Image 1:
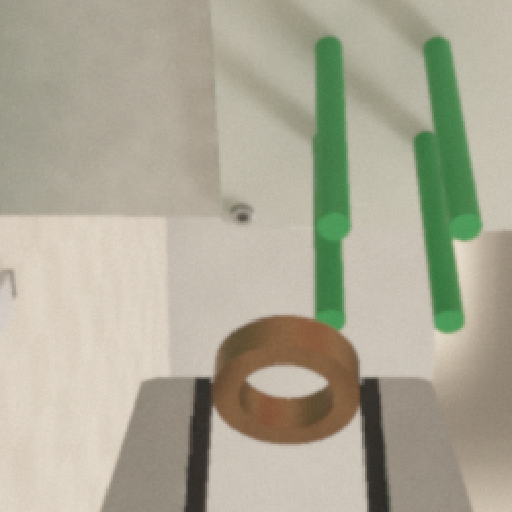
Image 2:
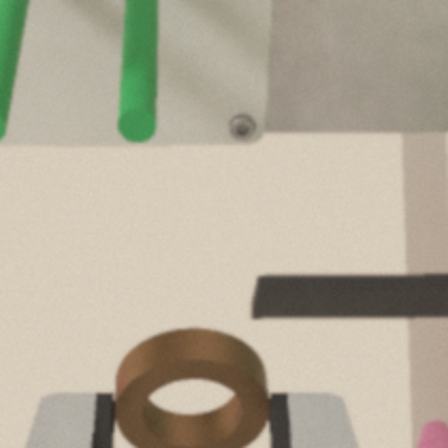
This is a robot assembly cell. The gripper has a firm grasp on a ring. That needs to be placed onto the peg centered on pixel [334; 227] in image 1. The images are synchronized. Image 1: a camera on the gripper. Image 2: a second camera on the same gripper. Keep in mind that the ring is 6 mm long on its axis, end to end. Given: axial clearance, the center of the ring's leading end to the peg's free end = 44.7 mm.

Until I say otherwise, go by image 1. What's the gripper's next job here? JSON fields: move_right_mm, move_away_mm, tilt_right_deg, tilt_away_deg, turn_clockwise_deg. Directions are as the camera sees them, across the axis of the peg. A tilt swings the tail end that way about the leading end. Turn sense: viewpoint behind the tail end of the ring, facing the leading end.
{"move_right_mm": 7.7, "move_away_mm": 11.0, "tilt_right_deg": 1, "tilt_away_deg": 0, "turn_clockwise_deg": 0}
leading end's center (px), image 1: [287, 366]
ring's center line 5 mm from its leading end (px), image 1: [286, 392]
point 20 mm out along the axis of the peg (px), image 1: [337, 303]
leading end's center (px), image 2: [191, 381]
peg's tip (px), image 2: [137, 126]
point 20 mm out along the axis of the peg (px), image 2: [133, 205]
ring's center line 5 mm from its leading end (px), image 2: [192, 408]
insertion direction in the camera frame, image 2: [-0.01, -0.77, 0.64]
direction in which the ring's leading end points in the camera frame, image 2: [-0.04, -0.77, 0.64]
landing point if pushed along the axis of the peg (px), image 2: [188, 183]
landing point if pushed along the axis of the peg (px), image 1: [290, 176]

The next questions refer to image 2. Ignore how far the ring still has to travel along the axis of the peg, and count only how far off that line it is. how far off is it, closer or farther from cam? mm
farther, 10.5 mm
